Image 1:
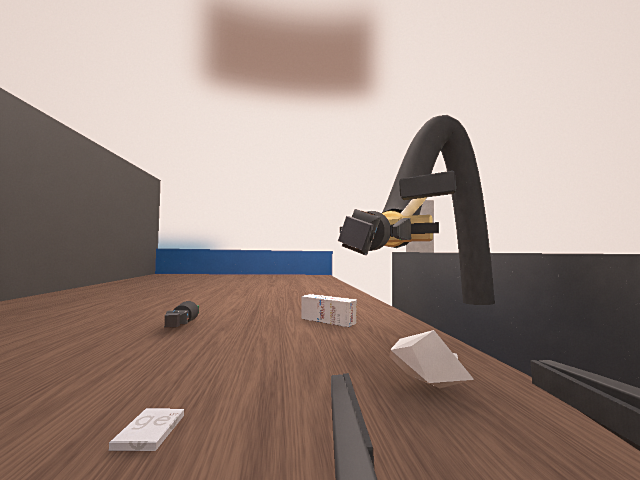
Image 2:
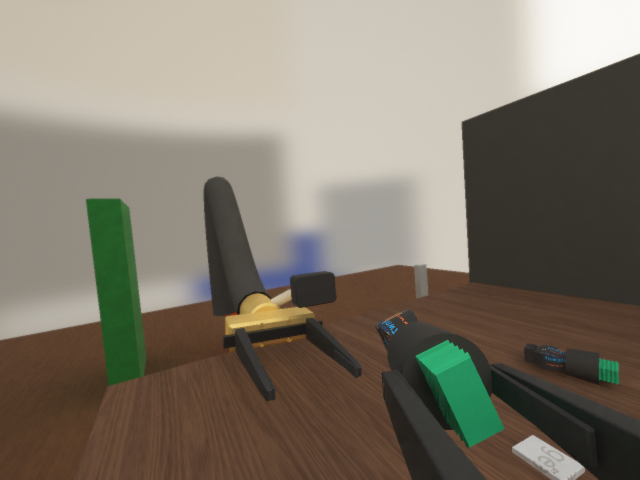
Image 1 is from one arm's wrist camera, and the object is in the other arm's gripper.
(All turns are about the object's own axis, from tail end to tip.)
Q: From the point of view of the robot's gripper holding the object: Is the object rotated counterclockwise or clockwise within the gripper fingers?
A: counterclockwise
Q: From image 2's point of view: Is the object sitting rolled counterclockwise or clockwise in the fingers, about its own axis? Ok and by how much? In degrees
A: 22.1° counterclockwise
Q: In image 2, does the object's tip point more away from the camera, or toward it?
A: away
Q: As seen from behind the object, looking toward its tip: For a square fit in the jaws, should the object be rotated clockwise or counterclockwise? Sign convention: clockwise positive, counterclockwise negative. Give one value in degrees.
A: 22.1
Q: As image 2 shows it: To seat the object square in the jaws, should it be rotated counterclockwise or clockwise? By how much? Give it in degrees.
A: 22.1° clockwise
